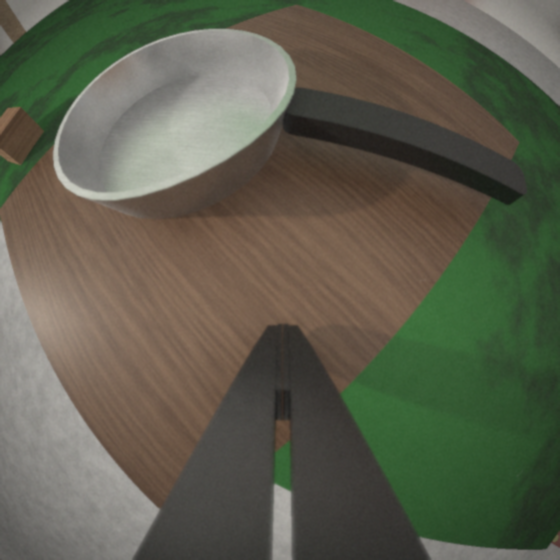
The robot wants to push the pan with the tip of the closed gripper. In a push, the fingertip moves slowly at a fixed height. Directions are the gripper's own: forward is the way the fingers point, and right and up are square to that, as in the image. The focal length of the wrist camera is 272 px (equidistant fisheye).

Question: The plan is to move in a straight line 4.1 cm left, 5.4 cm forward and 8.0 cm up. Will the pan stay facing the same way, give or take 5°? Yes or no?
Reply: Yes

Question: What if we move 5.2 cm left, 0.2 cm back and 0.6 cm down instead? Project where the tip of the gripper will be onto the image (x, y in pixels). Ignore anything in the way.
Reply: (166, 348)

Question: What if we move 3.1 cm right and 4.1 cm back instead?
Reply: (384, 408)

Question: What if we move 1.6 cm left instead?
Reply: (243, 338)

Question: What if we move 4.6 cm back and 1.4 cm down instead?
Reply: (282, 452)

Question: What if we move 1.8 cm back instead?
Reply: (282, 365)
